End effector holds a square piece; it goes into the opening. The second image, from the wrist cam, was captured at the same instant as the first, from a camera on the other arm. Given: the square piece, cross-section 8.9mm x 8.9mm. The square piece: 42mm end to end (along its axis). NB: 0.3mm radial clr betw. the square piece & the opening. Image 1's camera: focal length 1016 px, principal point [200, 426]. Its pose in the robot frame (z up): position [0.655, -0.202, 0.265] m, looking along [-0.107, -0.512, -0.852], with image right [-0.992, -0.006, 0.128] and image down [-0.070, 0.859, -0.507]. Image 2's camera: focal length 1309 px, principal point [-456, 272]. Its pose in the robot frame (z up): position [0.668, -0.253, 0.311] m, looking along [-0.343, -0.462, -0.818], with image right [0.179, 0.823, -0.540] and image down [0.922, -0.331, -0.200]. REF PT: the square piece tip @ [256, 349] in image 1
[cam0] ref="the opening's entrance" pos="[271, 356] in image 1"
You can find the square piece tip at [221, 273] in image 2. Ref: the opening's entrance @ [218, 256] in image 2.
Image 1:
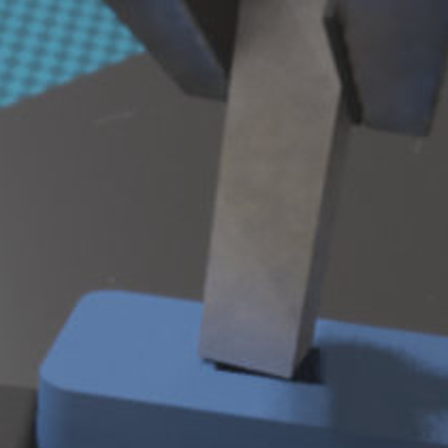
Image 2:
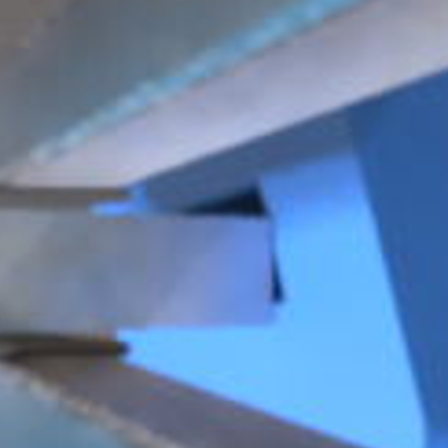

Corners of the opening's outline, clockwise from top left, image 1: [225, 331], [320, 344], [321, 383], [218, 369]
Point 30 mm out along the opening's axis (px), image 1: [324, 21]
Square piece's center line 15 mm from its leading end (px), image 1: [280, 194]
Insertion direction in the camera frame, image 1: [-0.11, 0.88, 0.46]
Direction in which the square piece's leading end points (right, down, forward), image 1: [-0.11, 0.87, 0.47]
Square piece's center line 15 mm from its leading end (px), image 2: [101, 272]
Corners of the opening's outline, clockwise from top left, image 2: [160, 218], [256, 188], [281, 298], [182, 321]
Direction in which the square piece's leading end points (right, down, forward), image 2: [0.88, 0.00, 0.47]
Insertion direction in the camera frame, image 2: [0.89, 0.00, 0.46]
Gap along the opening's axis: 0.6 mm
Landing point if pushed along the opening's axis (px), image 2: [226, 273]
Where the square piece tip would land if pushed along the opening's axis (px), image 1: [255, 355]
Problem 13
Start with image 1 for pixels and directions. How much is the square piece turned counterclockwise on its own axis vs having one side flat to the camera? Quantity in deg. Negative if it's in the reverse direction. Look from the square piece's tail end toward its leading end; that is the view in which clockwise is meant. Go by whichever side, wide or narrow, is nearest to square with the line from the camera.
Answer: -12
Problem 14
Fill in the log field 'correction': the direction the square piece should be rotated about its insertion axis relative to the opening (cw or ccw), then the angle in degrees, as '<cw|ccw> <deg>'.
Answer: ccw 13
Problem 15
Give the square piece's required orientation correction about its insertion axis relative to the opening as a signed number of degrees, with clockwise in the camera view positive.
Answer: -13°
